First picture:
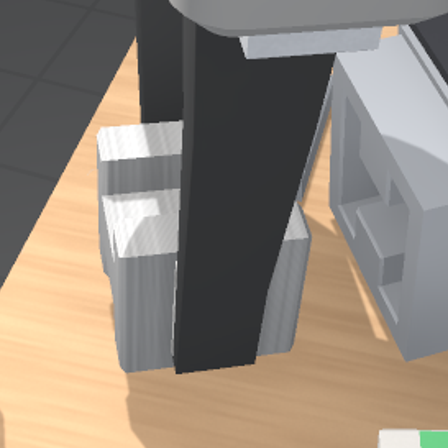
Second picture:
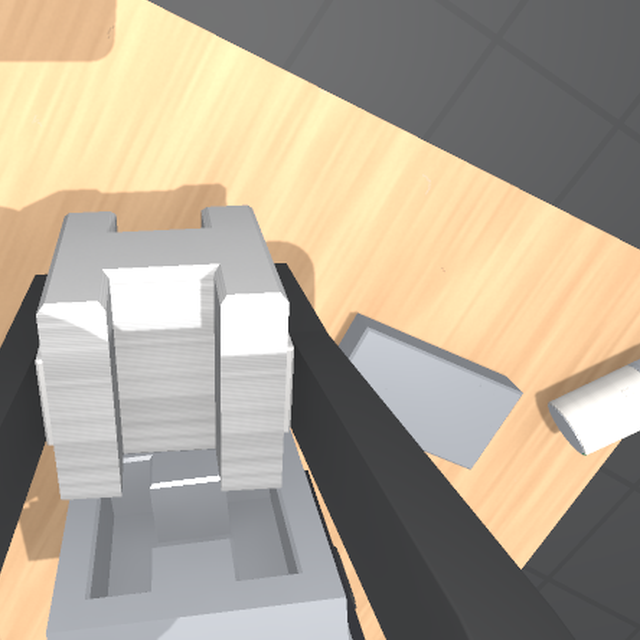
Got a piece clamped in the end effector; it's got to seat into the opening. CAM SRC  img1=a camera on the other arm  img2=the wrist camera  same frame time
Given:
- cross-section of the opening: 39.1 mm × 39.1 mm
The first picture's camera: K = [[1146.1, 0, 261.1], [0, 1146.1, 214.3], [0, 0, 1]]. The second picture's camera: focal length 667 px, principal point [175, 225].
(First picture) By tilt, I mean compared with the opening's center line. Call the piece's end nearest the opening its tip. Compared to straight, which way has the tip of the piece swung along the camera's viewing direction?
Away from the camera
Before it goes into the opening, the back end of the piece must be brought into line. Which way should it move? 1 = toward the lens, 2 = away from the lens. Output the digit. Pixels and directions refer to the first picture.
2
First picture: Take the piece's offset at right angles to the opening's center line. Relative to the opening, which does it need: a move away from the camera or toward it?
away
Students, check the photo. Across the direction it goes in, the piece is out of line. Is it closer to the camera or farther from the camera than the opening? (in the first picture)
Closer
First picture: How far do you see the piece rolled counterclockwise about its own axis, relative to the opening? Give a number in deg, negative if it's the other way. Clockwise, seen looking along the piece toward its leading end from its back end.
0.2
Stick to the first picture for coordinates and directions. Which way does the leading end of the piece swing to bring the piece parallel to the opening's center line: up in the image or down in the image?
up
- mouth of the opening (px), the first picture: [369, 207]
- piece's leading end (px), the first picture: [283, 232]
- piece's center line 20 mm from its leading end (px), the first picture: [197, 241]
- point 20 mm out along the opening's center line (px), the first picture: [288, 228]
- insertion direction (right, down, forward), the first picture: [0.95, -0.24, 0.19]
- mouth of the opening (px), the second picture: [188, 509]
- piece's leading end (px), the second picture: [168, 425]
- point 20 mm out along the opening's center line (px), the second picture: [177, 429]
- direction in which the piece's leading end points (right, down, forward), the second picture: [0.03, 0.92, 0.40]
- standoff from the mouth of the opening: 22 mm
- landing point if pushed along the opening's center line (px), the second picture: [181, 512]
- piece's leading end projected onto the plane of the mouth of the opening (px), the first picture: [372, 209]
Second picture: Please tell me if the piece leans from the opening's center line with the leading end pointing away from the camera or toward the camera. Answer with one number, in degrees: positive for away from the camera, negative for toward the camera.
6.8
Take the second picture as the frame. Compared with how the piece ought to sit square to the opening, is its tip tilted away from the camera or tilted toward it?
Away from the camera
